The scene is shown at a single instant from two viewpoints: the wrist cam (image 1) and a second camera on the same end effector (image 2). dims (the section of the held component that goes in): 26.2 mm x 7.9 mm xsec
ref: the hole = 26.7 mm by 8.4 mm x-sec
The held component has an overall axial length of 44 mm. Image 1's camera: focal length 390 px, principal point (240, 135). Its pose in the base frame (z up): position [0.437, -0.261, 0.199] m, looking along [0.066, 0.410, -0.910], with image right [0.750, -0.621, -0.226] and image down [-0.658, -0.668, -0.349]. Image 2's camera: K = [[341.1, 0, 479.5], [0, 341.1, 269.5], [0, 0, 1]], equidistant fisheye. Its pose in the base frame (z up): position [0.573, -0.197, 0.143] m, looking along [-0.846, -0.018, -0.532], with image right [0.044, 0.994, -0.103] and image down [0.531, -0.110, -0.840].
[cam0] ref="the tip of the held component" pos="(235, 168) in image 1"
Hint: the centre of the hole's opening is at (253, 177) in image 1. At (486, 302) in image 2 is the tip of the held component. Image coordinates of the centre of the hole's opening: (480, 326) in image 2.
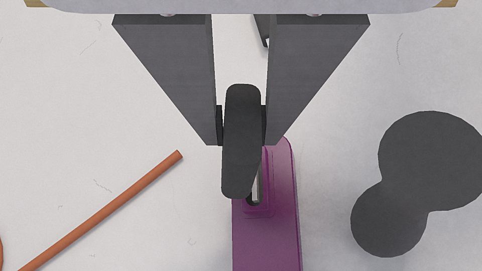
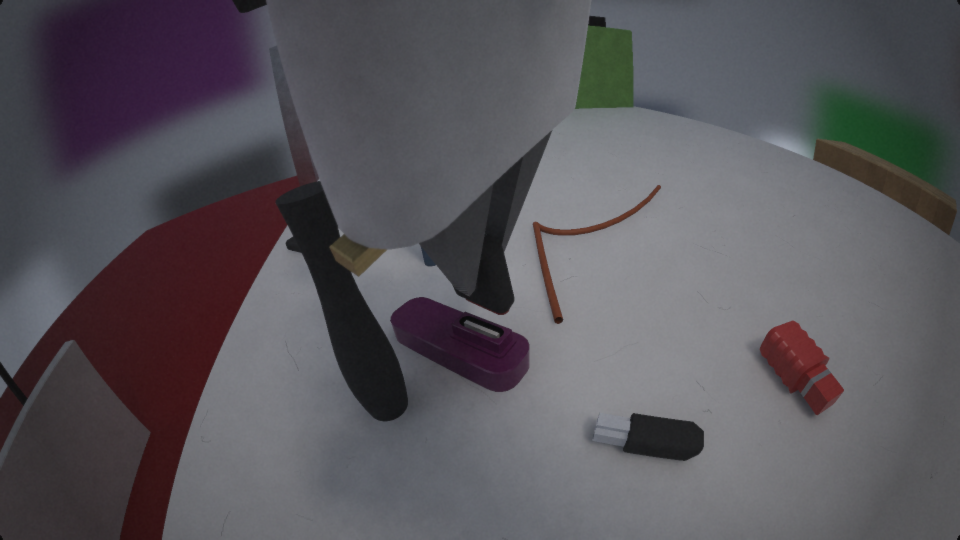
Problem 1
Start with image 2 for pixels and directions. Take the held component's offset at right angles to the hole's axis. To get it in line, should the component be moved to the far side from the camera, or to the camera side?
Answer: To the camera side, 3.5 mm.
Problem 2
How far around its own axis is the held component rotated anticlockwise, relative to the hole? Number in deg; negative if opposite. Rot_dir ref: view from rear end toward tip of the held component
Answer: -1.2
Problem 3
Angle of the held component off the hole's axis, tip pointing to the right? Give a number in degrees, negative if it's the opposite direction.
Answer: 7.6
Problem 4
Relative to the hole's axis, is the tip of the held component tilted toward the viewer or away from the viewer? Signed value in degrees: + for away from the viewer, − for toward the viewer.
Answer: 16.3
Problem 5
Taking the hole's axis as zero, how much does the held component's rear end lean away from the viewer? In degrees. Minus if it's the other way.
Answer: -16.3
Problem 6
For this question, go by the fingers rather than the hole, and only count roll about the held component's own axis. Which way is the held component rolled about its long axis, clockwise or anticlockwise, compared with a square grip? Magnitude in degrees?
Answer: 0.3° clockwise
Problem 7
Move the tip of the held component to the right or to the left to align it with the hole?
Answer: Left
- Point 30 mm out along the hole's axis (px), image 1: (238, 158)
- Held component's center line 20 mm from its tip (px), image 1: (238, 150)
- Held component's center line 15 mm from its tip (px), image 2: (480, 284)
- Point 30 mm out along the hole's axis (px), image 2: (474, 278)
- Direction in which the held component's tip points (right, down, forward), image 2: [0.21, 0.64, 0.74]
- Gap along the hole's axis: 12.9 mm
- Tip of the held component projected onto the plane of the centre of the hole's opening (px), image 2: (488, 321)
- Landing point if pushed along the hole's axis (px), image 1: (241, 176)
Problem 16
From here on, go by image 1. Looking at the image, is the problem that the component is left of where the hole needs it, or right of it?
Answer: It's left of it.
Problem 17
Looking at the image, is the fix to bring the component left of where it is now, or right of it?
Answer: The fix is to bring it right.
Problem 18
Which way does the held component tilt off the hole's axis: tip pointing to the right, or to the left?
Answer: Left
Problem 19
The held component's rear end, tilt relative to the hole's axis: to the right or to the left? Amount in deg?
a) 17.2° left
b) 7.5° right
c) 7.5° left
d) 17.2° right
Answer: d
